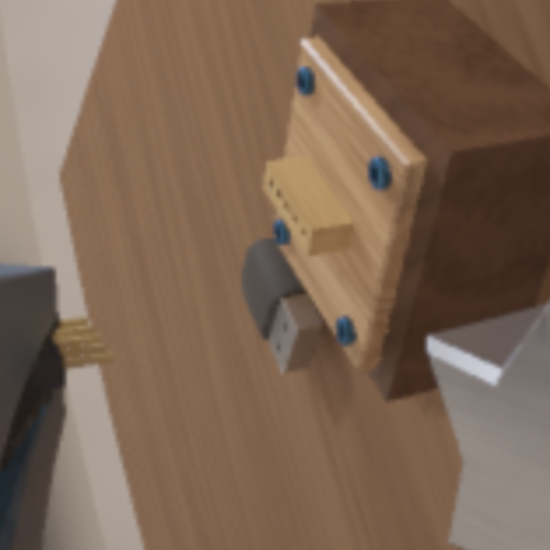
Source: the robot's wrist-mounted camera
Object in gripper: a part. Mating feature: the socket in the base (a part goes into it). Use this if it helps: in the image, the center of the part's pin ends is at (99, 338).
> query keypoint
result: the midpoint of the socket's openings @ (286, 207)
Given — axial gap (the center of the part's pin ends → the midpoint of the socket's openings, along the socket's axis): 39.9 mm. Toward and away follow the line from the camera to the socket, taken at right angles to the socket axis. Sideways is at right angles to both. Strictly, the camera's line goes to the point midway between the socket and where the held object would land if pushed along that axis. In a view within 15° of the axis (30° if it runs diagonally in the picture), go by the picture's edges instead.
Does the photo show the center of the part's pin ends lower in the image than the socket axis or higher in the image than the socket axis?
Lower
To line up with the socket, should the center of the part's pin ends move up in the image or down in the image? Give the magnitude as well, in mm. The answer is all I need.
Up, 16 mm
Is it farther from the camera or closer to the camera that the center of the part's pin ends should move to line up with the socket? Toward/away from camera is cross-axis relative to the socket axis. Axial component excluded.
Farther
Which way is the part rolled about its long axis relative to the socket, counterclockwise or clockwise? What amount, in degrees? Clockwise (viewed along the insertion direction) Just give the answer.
Counterclockwise, 23 degrees
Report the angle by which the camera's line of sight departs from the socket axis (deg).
68 degrees
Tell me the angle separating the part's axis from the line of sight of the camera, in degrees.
79 degrees
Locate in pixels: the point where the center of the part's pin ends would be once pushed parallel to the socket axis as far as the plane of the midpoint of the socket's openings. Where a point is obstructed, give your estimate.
(358, 292)
